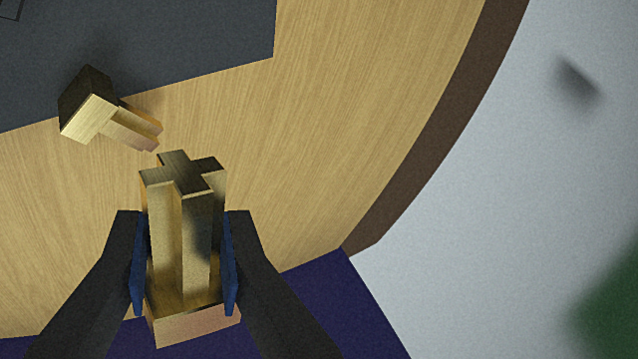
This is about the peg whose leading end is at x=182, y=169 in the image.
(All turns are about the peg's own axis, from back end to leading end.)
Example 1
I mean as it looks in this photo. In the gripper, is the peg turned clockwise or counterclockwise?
Counterclockwise

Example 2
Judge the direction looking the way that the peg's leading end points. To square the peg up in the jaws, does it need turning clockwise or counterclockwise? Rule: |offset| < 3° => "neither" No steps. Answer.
Counterclockwise

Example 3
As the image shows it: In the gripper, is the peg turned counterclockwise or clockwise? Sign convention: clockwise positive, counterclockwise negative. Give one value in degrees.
-20
